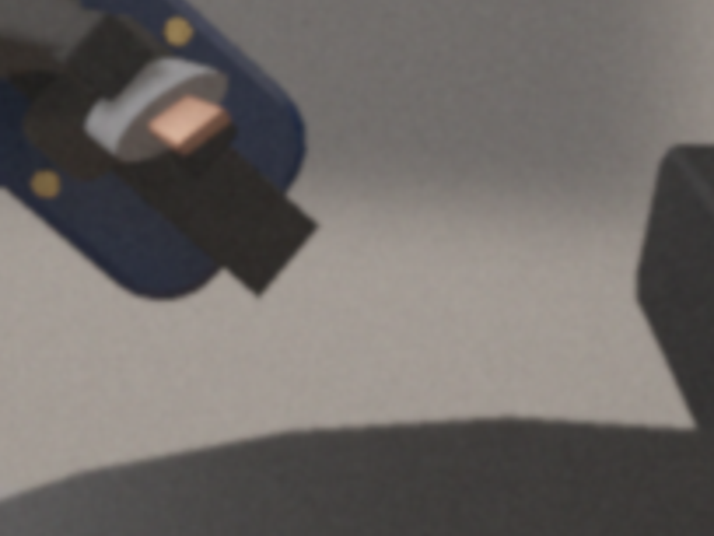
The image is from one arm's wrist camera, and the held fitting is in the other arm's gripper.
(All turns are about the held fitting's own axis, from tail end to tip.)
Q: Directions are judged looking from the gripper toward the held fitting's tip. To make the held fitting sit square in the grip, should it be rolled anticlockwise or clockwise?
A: clockwise
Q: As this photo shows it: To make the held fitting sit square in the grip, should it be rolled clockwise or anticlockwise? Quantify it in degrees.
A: 13° anticlockwise
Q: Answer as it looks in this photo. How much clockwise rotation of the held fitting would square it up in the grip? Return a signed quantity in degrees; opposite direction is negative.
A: -13
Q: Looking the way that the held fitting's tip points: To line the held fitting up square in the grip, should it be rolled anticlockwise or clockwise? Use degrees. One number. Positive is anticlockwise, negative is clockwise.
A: -13
